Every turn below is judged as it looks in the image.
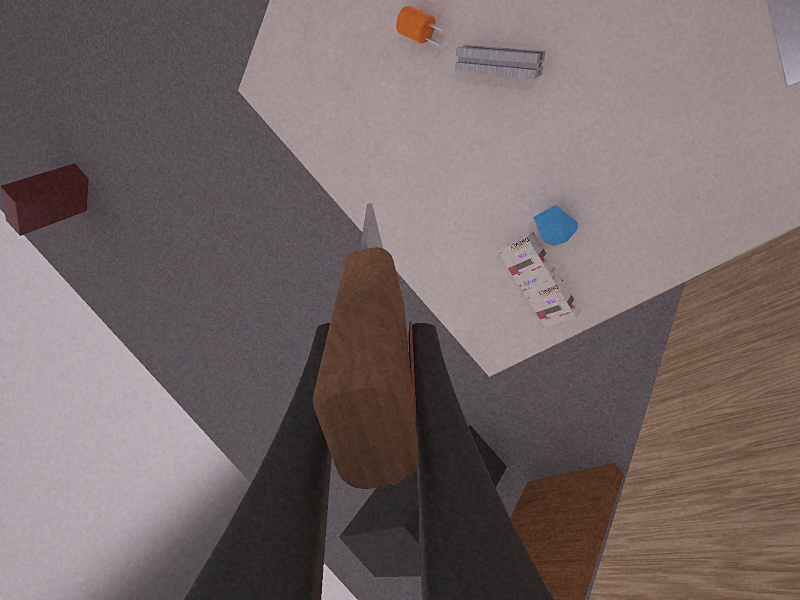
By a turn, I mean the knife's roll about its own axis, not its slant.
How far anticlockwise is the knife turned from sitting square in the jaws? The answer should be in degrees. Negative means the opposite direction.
13
